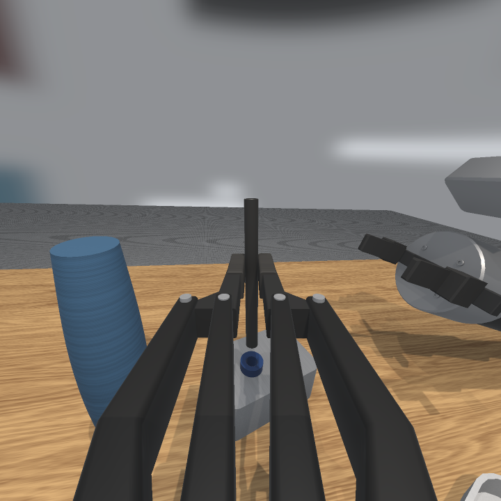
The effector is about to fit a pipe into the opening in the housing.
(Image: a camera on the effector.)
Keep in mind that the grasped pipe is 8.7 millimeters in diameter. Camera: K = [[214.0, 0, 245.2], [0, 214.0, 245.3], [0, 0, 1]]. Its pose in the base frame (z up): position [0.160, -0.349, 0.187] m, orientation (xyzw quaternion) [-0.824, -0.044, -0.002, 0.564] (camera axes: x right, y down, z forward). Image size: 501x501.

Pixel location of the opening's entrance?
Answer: [251, 360]
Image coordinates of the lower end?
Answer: [251, 344]
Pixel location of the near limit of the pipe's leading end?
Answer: [251, 348]
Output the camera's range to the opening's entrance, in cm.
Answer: 19.1 cm
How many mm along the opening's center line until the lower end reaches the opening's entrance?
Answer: 20.6 mm
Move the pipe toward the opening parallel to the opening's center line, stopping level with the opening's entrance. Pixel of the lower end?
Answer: [250, 364]
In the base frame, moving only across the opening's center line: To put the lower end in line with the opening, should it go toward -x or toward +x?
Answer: +x
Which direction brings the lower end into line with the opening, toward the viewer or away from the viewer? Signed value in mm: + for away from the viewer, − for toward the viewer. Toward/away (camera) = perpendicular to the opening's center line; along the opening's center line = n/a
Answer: 3.8
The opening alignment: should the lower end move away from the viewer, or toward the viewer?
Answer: away
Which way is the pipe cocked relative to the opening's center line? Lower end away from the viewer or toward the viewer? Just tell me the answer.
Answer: toward
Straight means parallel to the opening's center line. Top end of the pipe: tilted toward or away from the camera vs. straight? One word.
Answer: away
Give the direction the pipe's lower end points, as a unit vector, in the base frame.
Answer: [0.07, -0.09, -0.99]
